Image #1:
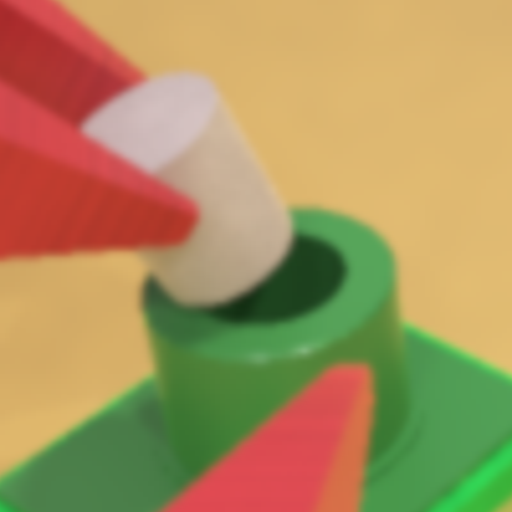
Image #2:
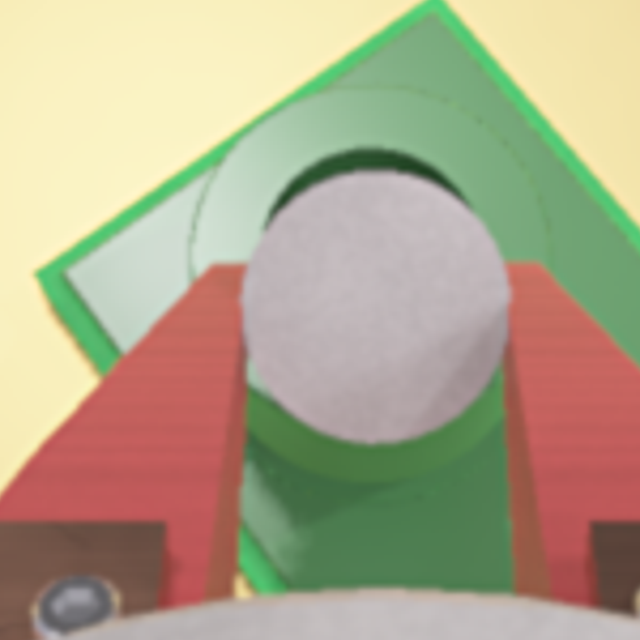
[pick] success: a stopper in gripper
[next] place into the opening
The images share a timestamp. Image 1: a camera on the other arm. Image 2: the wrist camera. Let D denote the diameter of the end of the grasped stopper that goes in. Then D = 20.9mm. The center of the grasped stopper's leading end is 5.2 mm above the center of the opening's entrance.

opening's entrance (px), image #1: (269, 277)
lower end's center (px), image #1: (230, 253)
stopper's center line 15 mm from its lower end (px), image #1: (175, 177)
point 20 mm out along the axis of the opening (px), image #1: (250, 159)
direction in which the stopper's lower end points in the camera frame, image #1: [0.34, 0.71, 0.61]
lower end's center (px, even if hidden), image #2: (370, 283)
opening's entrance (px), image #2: (370, 251)
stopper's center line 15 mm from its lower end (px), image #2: (373, 297)
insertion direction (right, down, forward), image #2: [0.00, 0.40, 0.92]
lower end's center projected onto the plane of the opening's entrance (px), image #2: (370, 298)
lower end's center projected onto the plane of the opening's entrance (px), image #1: (235, 283)
